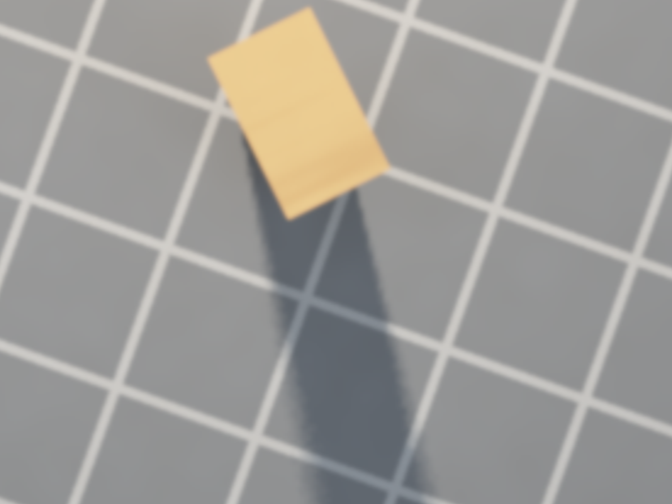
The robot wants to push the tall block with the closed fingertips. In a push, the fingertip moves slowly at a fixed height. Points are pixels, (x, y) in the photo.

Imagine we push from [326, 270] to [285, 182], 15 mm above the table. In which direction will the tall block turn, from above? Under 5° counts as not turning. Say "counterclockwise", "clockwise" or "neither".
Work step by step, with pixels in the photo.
In the photo, it goes mostly up.
The center of mass is at [295, 123]. Projected to the push's height, it's at [293, 128].
The push's line passes left of the center of mass.
Pushing up, left of the center of mass, turns it clockwise.
Answer: clockwise
